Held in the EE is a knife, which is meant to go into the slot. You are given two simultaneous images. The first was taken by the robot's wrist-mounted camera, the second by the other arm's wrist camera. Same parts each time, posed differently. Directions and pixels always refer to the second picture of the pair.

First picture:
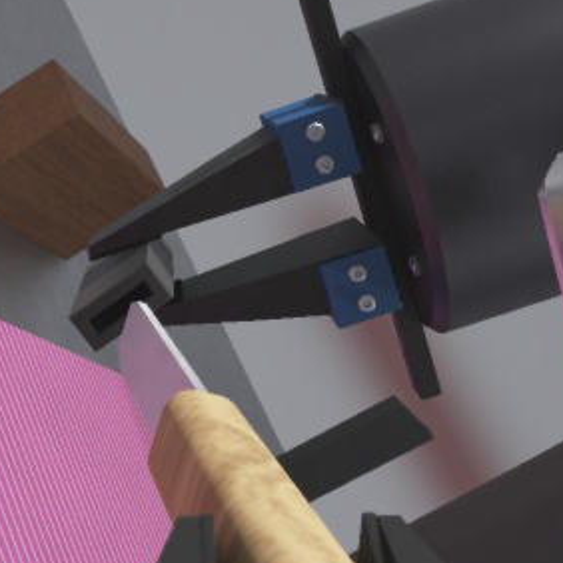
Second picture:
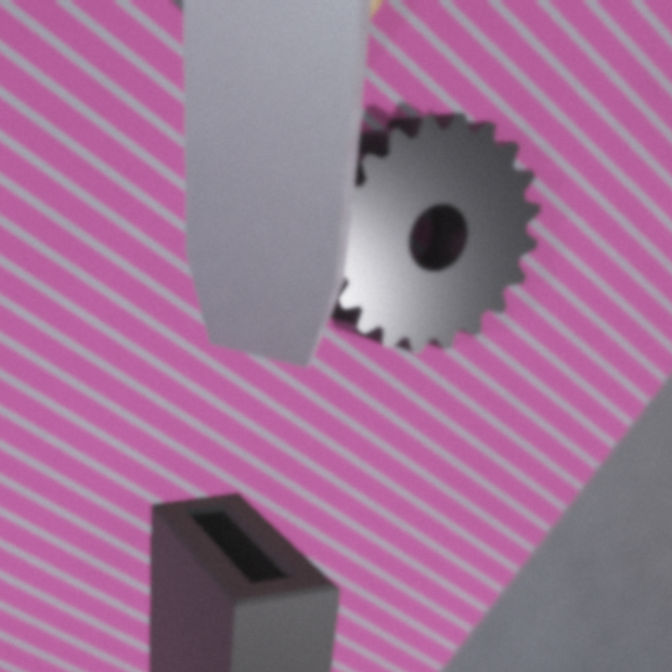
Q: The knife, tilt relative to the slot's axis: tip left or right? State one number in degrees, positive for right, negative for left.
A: 1.3
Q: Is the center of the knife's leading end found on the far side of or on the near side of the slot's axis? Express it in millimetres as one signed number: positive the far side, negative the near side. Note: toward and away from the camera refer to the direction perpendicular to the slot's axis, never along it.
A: -2.5
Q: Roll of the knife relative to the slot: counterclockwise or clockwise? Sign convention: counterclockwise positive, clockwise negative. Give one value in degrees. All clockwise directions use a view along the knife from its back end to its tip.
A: 36.6
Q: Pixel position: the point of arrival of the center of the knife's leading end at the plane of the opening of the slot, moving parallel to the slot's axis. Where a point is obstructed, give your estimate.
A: (246, 551)

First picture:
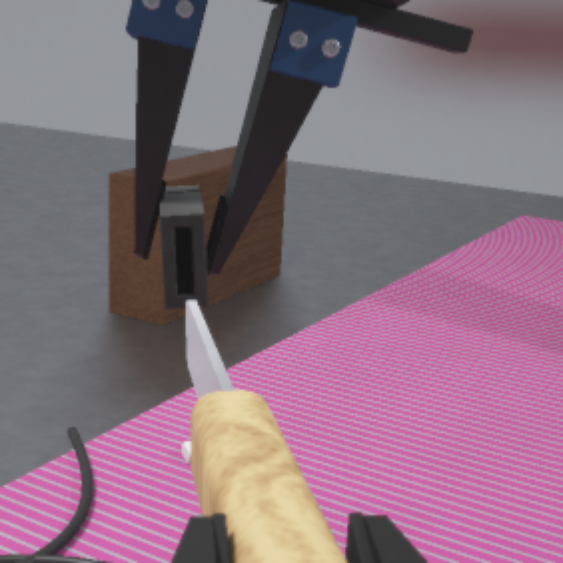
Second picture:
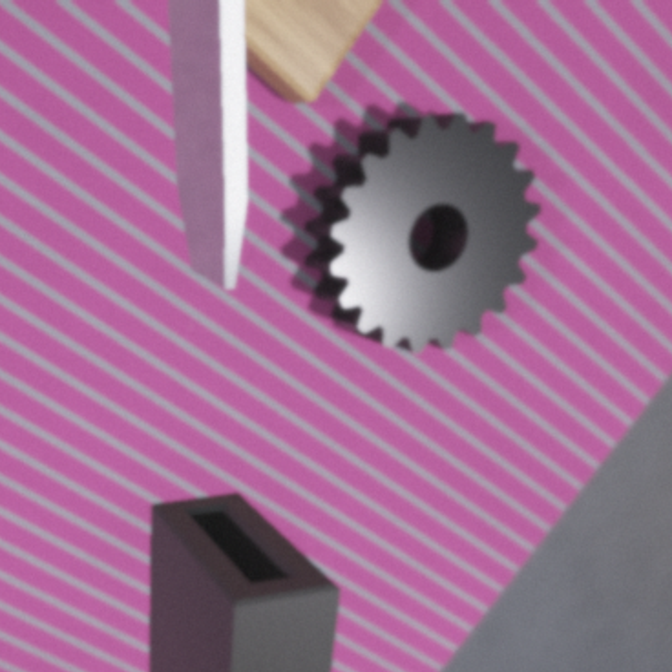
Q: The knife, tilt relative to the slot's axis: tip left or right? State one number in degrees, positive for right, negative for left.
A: 4.3
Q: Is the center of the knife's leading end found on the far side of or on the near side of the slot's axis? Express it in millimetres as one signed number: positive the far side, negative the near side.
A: 8.2
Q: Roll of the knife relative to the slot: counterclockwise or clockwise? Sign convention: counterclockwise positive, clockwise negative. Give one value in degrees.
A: -2.7
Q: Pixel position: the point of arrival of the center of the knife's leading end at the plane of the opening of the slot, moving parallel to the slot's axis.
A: (203, 504)

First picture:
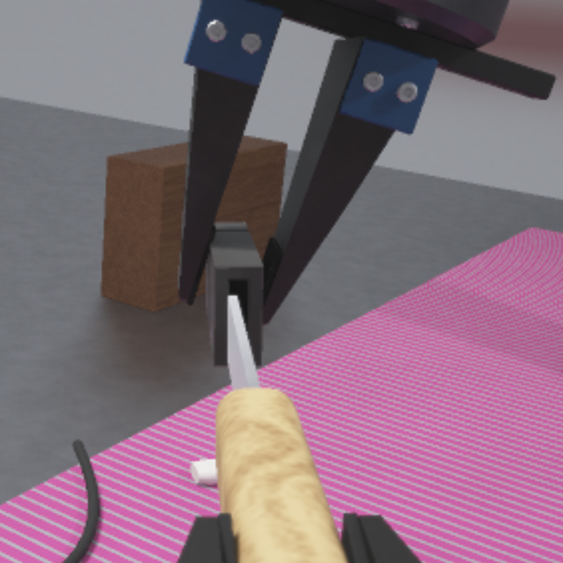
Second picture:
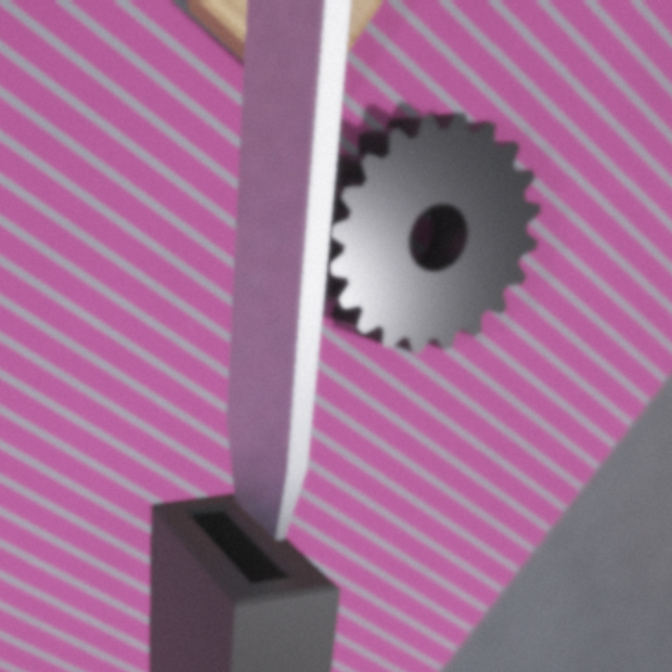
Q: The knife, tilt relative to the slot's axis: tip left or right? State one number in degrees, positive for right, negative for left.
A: 0.0
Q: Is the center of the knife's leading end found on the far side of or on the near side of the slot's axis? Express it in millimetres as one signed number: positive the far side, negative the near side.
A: 0.6
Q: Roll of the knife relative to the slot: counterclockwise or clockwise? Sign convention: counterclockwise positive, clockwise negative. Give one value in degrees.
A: 0.0
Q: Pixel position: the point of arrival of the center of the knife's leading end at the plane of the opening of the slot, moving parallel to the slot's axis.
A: (257, 538)

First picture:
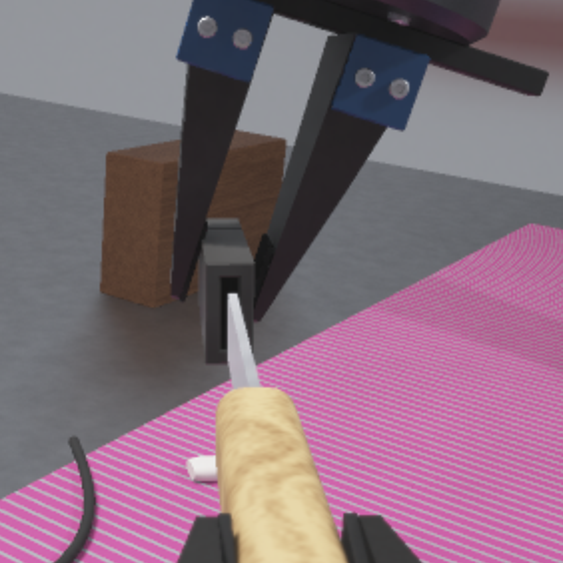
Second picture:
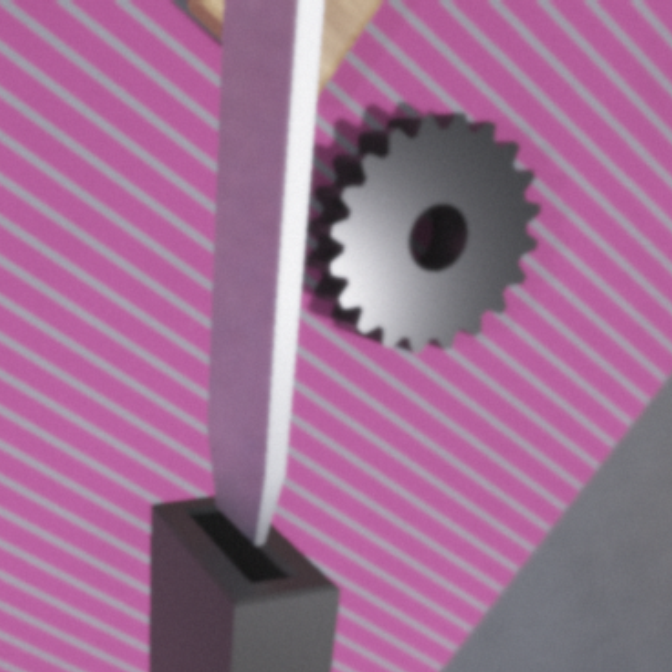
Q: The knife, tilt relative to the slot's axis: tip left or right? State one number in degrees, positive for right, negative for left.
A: 0.0
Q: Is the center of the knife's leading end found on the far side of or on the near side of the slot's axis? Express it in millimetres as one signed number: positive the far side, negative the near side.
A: 0.0
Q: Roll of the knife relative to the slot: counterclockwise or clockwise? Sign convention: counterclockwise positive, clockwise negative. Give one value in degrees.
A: 0.0
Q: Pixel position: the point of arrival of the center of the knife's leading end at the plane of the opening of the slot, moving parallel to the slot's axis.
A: (237, 540)

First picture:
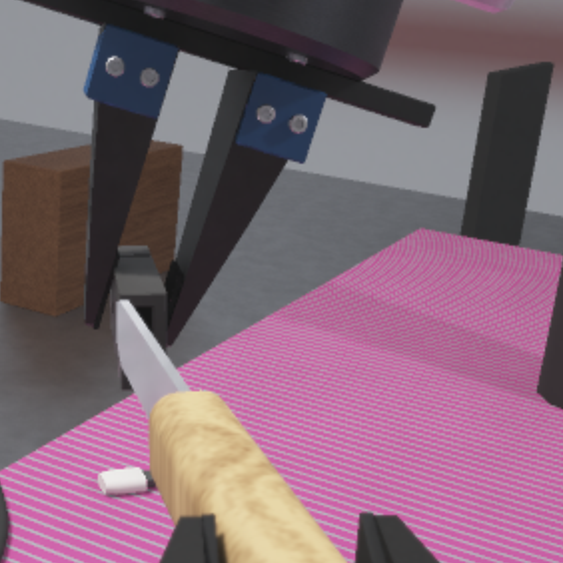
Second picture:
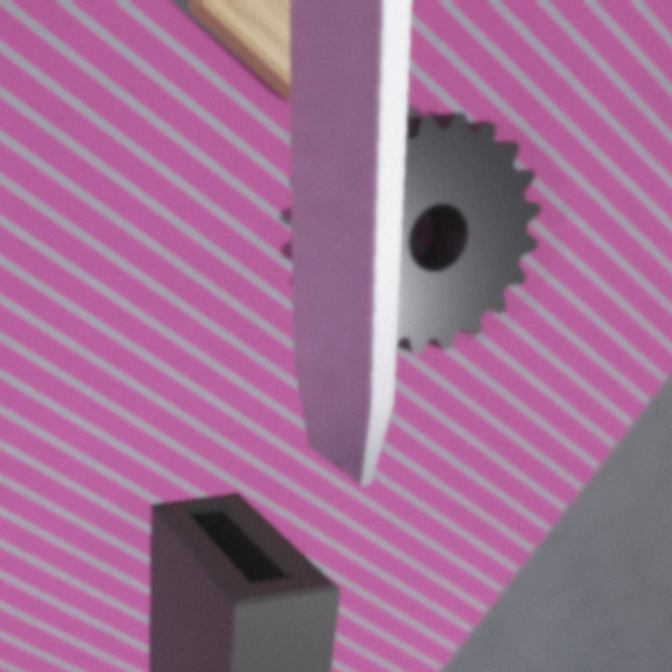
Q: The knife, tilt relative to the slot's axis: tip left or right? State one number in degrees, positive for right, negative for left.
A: 4.9
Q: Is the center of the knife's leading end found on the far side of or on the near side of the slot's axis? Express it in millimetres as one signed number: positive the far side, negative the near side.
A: -3.6
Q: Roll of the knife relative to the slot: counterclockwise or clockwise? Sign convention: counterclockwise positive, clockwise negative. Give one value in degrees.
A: 0.0
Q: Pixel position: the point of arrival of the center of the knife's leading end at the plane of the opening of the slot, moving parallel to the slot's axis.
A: (327, 564)

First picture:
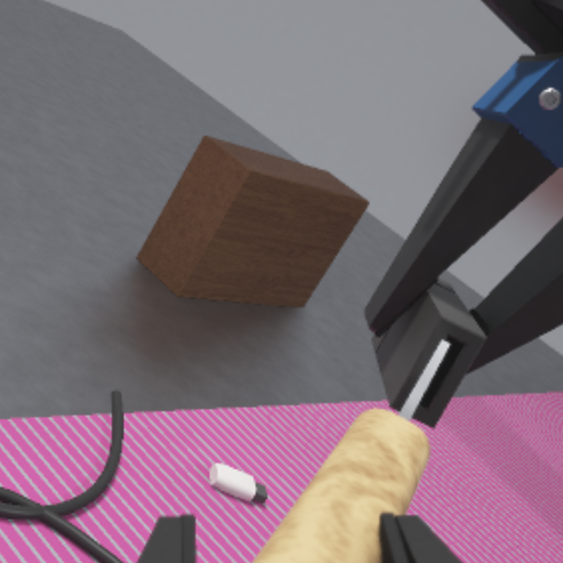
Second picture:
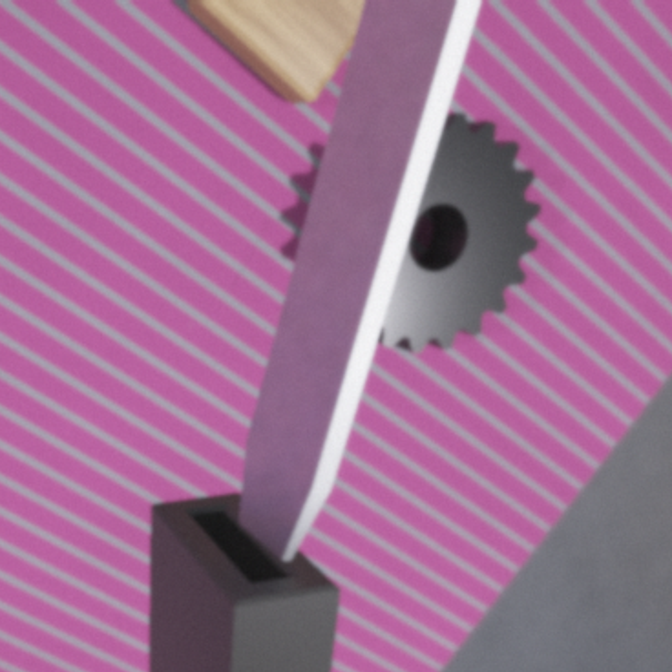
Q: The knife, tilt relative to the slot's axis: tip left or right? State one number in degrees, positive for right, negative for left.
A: -11.3
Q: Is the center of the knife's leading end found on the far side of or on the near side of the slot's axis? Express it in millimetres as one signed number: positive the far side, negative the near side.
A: -0.8
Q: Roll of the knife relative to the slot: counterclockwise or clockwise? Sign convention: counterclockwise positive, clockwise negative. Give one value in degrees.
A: 0.6
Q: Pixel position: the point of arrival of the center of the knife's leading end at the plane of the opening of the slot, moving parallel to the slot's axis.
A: (263, 545)
